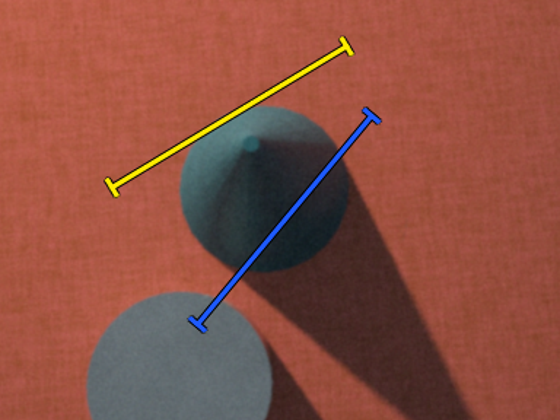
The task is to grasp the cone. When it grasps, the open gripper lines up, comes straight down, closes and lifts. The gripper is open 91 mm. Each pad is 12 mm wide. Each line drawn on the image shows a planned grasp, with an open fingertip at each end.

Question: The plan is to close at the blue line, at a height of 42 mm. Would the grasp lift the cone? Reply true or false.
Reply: false
